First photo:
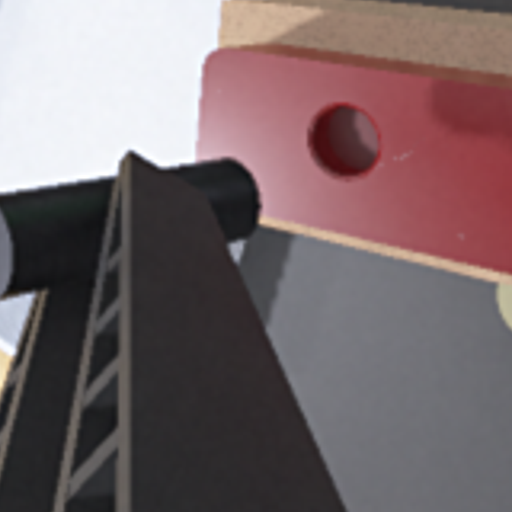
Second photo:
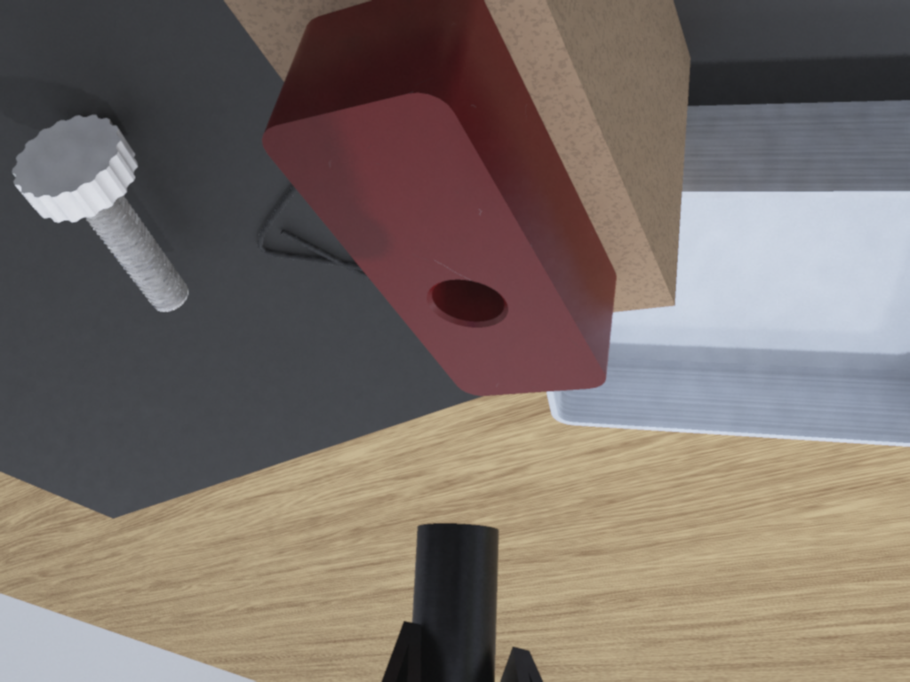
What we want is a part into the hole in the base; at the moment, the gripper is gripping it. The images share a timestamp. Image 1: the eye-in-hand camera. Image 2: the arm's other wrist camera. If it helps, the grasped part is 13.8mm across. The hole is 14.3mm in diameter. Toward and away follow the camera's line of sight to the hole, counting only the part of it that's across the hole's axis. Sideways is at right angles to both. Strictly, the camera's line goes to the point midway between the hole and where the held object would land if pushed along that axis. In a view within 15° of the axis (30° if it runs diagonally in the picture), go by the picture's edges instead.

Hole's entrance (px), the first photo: (343, 141)
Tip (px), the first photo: (230, 199)
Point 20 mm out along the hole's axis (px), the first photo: (307, 155)
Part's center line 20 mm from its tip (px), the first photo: (144, 216)
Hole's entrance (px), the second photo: (467, 304)
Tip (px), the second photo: (458, 528)
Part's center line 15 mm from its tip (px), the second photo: (454, 621)
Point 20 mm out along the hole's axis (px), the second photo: (448, 394)
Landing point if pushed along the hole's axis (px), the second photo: (497, 314)
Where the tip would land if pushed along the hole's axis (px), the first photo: (322, 160)

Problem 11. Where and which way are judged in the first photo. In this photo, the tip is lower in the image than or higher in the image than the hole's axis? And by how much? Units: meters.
0.0019 m lower

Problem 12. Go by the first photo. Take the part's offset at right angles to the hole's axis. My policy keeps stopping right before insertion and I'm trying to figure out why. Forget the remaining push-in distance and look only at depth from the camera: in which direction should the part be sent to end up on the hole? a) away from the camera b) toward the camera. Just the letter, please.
b

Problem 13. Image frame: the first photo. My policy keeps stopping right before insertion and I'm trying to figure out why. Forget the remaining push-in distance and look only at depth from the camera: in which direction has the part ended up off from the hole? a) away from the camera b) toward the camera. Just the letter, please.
a

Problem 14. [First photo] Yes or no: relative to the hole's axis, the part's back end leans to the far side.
Yes

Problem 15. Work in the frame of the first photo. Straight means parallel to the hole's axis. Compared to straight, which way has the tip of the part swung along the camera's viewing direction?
Toward the camera

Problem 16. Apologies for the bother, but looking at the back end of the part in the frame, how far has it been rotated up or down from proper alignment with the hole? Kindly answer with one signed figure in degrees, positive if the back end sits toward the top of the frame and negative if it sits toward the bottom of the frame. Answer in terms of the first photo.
+7°

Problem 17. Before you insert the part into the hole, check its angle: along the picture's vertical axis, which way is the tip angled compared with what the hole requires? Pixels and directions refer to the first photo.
Down

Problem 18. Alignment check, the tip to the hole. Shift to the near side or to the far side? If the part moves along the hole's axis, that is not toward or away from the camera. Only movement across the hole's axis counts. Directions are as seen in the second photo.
Near side

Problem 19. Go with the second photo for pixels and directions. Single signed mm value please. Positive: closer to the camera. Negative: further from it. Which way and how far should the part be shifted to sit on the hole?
1.4

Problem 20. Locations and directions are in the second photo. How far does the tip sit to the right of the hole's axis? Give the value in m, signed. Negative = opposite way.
0.0061
